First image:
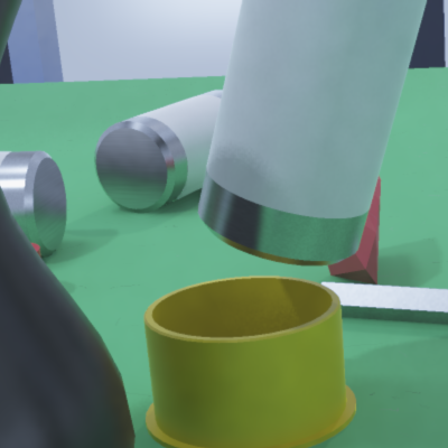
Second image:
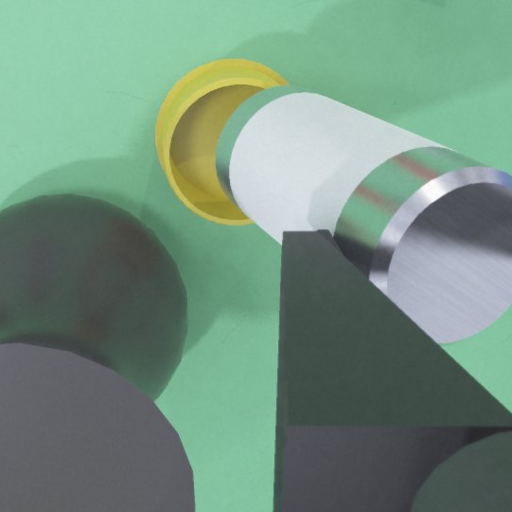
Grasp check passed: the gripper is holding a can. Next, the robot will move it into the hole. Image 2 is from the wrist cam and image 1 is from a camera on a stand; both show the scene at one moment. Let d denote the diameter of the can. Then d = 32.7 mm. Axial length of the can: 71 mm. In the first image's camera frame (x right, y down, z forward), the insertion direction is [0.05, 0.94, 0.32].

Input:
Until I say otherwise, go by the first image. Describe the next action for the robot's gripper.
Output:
Swing the can's tail end 17° left and 6° farther from the camera, pivoting on its leading end. Shift the can 0.79 cm left and 0.27 cm closer to the camera. Then push it straight in.
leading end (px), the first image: (276,235)
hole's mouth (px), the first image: (242,305)
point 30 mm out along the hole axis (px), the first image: (229,157)
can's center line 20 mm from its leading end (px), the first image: (300,140)
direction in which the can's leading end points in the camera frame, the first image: [-0.24, 0.89, 0.38]
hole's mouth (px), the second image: (238,154)
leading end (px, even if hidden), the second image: (274,151)
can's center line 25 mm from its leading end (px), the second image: (325,181)
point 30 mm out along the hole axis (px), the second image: (251,185)
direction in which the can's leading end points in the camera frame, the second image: [-0.30, -0.37, 0.88]
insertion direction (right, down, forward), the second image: [0.00, -0.34, 0.94]
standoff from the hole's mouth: 1.32 cm
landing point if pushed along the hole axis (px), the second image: (267,139)
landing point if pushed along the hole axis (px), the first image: (281,298)
